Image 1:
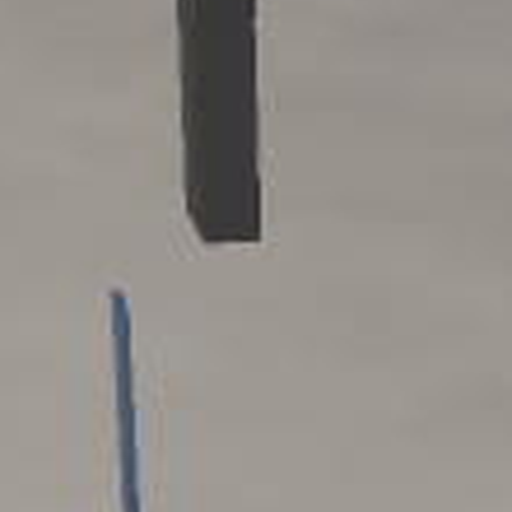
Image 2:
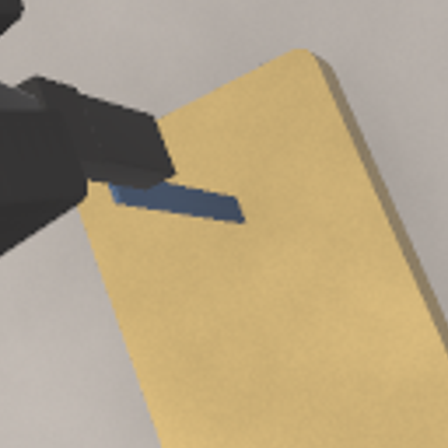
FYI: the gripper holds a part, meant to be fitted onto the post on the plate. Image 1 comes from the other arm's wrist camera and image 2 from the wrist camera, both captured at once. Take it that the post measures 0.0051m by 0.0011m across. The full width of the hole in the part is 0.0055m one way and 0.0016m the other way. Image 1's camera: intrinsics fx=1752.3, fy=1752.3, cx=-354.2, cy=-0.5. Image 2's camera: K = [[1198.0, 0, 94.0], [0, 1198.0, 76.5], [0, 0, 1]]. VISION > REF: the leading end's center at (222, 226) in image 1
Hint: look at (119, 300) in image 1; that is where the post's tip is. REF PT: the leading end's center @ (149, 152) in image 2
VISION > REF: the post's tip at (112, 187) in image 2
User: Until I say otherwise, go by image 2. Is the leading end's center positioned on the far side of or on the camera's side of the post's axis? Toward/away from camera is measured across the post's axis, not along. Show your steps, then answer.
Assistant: Image 2: leading end at (149, 152), post at (112, 187)
Image 1: leading end at (222, 226), post at (119, 300)
Let g be the gap along the axis, d the offset away from image 2's camera, and s the offset downward in image 2
s ≈ -6.2 mm
In image 2 it looks -4.3 mm out along the axis: 0.47 g + 0.88 d + 0.03 s = -4.3
In image 1 it looks 7.3 mm out along the axis: 0.92 g + 0.19 d - 0.34 s = 7.3
Solving: g = 7.4 mm, d = -8.6 mm
Answer: camera's side
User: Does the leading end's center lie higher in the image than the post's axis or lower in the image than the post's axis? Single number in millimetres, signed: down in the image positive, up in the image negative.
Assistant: -6.2
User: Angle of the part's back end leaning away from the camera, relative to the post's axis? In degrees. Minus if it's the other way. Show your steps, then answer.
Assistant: If it were straight, the part would be seen about 26° from end-on
It's seen about 26° from end-on
Its back end leans 26 - 26 = 0°
Answer: 0
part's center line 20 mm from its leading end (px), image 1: (215, 36)
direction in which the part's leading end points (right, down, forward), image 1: [0.11, 0.97, 0.22]
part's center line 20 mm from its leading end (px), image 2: (83, 137)
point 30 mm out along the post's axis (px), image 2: (7, 167)
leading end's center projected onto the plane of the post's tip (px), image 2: (170, 157)
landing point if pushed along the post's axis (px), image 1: (225, 294)
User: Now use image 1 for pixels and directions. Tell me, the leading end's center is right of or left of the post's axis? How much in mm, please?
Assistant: right, 10.5 mm
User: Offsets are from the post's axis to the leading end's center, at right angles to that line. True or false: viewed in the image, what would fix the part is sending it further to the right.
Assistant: False
